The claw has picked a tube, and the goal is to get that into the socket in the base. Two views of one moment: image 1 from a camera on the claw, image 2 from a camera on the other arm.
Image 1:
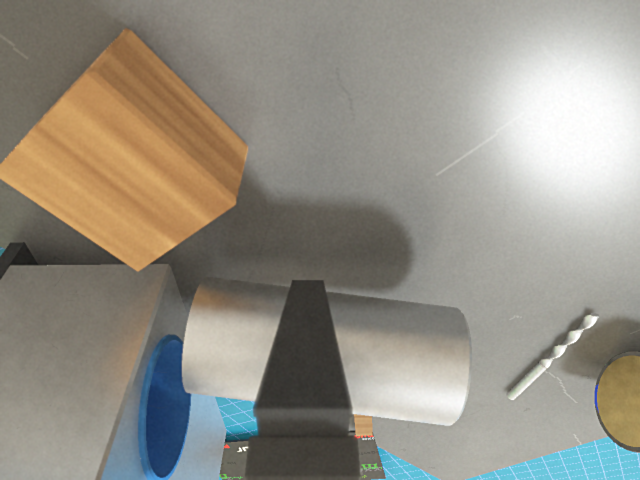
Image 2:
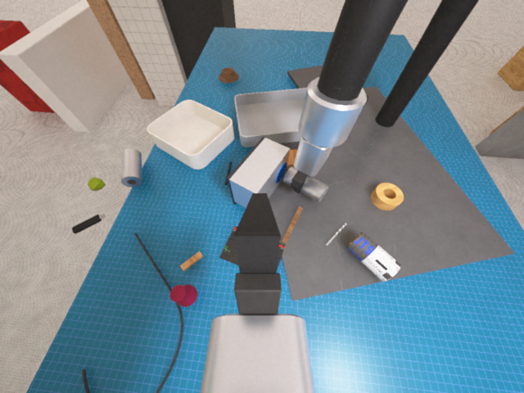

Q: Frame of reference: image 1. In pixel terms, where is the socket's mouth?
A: (171, 406)
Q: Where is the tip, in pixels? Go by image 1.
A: (199, 333)
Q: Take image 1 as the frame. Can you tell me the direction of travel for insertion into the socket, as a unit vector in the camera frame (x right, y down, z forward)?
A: [-1.00, 0.01, 0.04]
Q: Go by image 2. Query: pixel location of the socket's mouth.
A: (281, 173)
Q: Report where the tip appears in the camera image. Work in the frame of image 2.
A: (288, 174)
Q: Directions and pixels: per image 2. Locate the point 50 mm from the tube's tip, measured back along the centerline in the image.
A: (313, 188)
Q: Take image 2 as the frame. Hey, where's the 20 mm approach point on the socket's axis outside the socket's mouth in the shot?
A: (292, 178)
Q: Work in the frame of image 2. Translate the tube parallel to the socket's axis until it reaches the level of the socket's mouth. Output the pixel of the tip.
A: (284, 172)
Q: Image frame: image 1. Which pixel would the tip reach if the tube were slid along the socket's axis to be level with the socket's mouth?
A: (171, 333)
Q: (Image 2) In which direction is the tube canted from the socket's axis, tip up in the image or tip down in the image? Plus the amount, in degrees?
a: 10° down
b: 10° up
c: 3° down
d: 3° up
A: d
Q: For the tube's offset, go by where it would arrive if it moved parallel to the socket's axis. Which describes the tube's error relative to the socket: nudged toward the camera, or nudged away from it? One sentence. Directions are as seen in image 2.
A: It's nudged away from the camera.
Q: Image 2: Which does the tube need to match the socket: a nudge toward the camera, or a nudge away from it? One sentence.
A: It needs a nudge toward the camera.
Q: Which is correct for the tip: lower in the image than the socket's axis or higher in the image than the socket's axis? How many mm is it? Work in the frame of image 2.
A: Higher, 3 mm
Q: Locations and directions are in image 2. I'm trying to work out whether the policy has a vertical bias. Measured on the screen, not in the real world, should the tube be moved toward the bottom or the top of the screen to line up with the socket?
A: Bottom
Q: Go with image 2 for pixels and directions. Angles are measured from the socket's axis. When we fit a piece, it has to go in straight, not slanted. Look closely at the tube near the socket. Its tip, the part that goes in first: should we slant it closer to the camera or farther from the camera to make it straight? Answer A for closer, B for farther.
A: A
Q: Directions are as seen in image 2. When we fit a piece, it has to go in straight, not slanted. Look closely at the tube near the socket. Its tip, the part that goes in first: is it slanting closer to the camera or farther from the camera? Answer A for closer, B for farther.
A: B
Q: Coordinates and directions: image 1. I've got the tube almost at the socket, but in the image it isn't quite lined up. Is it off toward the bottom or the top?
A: top
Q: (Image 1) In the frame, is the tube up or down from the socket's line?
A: It's up from the line in the frame.
